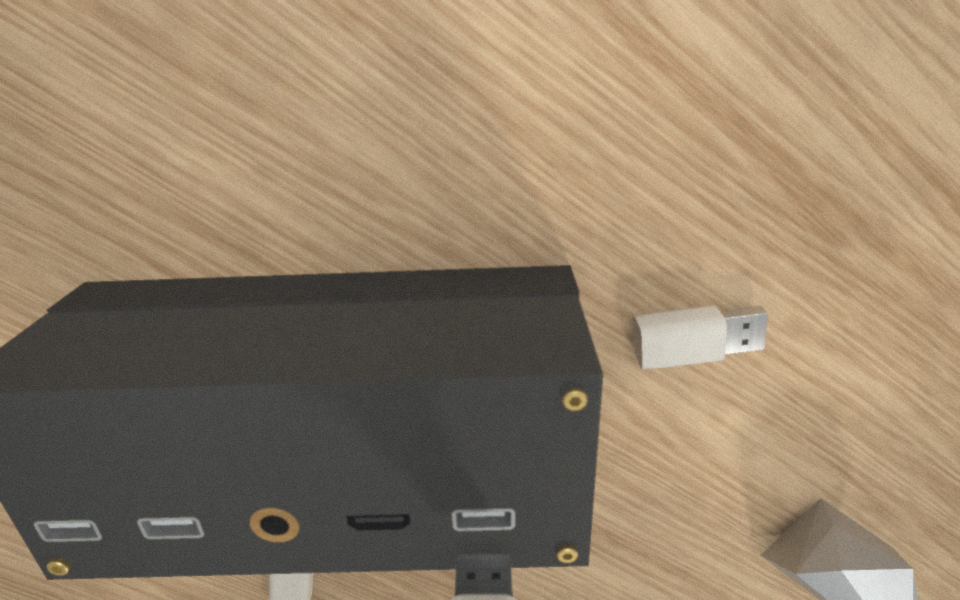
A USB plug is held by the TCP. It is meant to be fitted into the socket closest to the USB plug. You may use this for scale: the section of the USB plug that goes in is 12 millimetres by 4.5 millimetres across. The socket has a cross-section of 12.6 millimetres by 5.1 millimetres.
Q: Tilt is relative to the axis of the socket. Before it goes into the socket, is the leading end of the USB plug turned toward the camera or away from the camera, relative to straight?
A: away
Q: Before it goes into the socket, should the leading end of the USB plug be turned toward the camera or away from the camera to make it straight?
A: toward
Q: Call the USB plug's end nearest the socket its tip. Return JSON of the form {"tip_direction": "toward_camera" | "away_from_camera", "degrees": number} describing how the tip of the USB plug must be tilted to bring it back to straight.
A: {"tip_direction": "toward_camera", "degrees": 2}
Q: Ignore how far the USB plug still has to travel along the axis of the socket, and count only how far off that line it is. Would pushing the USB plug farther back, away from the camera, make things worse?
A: Yes
